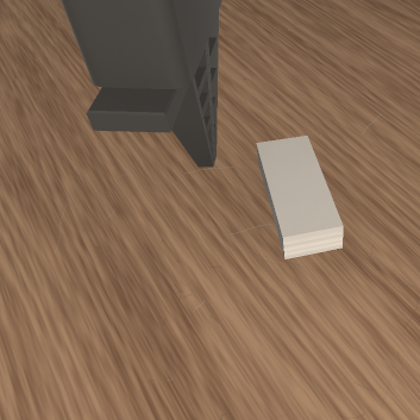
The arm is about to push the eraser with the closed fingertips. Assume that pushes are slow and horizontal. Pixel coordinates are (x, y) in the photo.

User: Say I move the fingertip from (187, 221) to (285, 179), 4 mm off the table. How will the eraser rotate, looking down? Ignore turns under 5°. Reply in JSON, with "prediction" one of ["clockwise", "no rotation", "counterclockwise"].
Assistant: {"prediction": "clockwise"}
